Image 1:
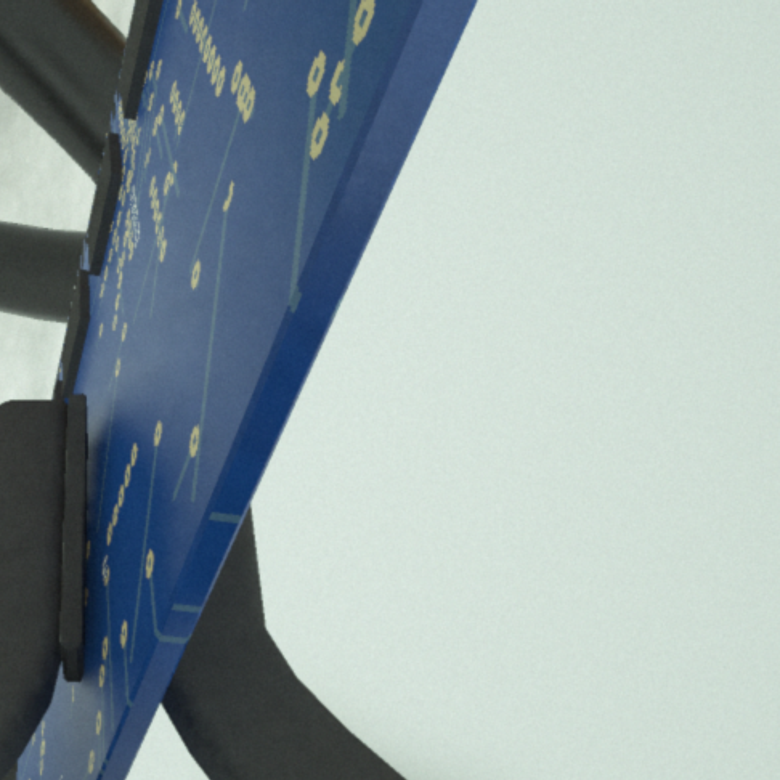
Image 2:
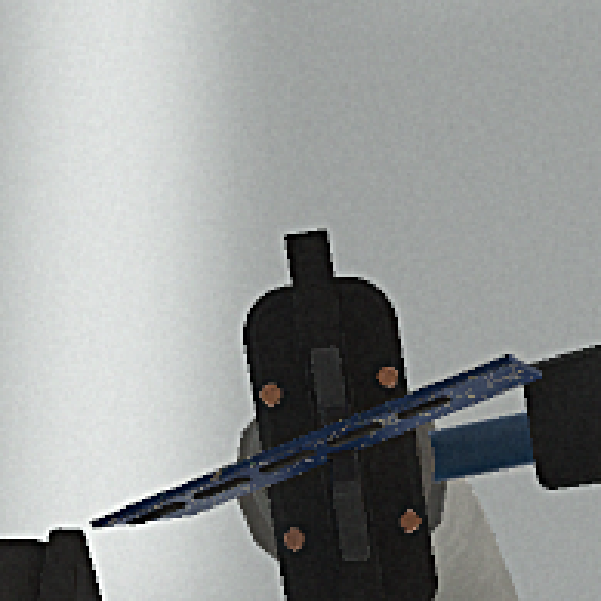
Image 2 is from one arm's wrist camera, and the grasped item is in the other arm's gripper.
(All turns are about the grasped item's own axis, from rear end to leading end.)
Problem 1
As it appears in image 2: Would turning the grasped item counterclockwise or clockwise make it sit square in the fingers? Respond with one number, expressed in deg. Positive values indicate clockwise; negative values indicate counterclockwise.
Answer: 12
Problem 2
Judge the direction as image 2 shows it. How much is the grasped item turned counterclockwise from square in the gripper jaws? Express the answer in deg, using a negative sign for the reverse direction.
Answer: 12
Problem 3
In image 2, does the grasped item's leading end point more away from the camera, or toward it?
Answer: toward
